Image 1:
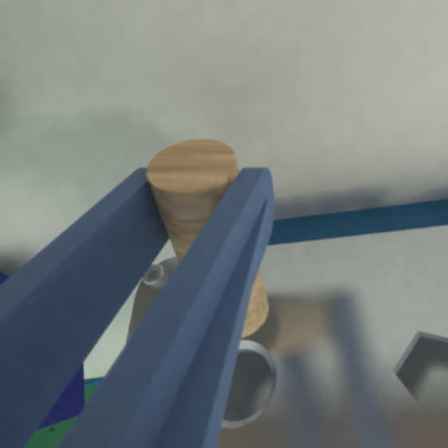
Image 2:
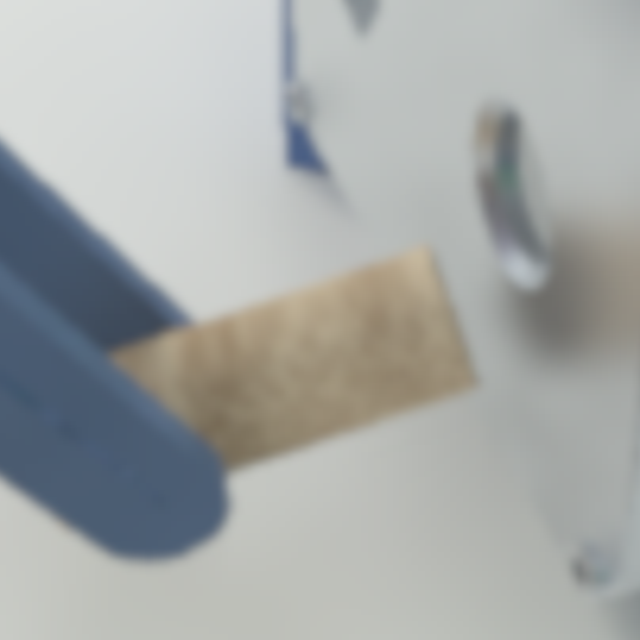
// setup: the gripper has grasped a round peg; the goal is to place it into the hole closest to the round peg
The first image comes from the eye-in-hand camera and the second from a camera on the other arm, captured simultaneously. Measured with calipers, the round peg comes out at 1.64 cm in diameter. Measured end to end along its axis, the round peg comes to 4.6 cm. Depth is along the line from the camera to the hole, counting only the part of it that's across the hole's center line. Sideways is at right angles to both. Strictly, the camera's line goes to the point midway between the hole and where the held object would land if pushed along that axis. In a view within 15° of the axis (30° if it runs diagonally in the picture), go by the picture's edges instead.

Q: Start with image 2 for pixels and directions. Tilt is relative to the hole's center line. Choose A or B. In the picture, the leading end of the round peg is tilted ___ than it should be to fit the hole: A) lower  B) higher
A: B
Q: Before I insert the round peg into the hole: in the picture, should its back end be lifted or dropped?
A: Lifted
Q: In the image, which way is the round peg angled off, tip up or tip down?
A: Tip up
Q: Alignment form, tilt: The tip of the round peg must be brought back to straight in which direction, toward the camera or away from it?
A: The tip must be brought back 20.6° away from the camera.
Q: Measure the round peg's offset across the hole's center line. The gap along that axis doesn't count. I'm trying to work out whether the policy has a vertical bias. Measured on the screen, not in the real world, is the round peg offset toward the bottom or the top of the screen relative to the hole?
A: Bottom
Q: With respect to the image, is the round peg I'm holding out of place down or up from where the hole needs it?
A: down
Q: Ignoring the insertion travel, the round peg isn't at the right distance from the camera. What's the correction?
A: Bring it closer to the camera.
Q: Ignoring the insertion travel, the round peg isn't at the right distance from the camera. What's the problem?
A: It's too far from the camera.
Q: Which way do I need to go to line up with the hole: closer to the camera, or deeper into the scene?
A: Closer to the camera.
